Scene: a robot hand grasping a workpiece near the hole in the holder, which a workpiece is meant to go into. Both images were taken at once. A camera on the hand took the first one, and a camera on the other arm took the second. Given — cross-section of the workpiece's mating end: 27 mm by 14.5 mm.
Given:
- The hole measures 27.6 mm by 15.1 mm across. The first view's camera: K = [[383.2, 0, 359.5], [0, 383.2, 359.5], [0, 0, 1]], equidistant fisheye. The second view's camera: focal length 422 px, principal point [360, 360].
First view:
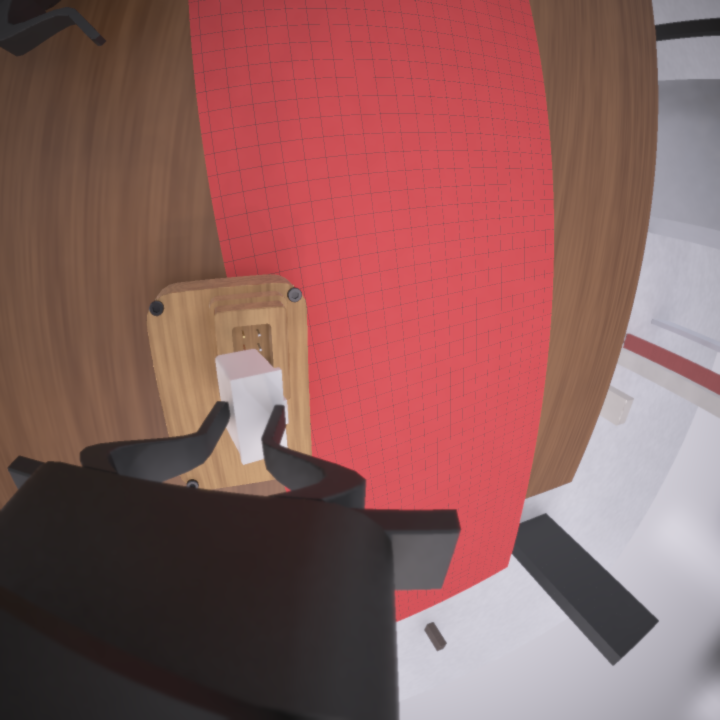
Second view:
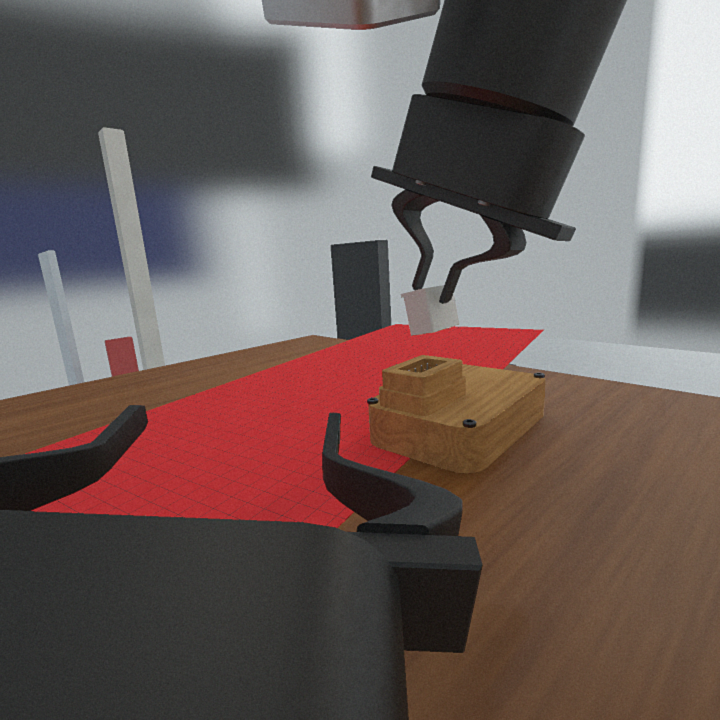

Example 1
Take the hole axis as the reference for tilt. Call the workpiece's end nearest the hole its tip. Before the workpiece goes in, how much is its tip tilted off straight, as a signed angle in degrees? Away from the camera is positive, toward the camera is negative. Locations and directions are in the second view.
-6°

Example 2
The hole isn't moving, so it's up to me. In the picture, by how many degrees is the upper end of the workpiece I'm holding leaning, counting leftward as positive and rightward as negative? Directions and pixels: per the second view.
9°

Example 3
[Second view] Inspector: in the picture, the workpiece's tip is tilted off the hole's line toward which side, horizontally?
Right

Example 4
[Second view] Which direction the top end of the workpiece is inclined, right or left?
It is inclined to the left.

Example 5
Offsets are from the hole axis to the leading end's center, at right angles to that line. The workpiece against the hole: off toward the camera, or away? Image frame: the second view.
toward the camera

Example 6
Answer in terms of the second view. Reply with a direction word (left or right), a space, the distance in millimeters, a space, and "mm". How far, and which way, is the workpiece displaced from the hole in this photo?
right 7.2 mm

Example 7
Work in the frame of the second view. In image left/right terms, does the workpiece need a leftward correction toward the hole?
Yes
